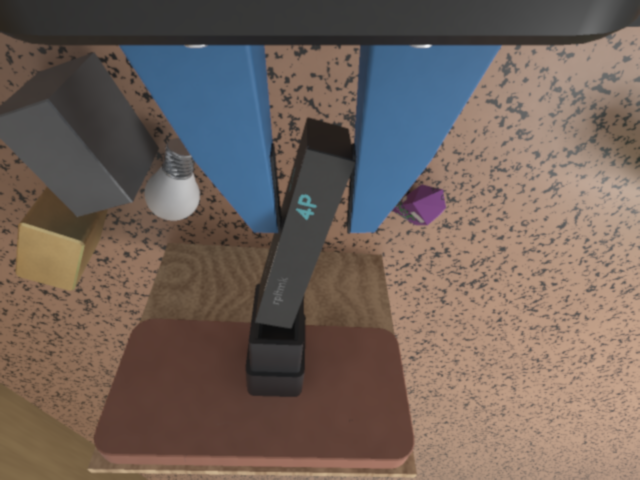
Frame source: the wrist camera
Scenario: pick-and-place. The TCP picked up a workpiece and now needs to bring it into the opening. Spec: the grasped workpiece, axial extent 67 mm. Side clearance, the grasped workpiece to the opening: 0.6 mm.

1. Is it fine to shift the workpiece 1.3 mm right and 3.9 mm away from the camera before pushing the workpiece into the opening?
No. Swing the workpiece's tail end 12 deg left and 7 deg toward the camera, pivoting on its tip. Then make that move, and push it straight in.
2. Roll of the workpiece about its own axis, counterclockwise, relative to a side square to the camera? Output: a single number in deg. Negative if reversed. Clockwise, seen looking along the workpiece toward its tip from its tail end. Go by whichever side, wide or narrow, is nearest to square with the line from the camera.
10
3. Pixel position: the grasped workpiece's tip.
(274, 303)
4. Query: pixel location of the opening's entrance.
(278, 312)
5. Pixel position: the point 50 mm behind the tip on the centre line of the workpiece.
(312, 190)
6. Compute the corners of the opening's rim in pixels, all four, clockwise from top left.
(262, 289), (296, 291), (294, 337), (257, 336)
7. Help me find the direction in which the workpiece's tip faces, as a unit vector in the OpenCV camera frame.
[-0.29, 0.76, 0.59]
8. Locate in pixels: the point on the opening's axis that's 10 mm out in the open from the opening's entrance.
(278, 297)
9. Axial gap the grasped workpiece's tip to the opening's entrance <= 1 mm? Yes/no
no
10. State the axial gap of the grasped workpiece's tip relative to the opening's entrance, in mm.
11.4 mm
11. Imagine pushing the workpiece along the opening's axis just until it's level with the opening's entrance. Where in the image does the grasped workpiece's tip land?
(274, 321)
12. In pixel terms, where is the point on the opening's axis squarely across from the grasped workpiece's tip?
(278, 295)
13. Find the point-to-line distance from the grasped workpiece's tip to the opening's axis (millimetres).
4.1 mm
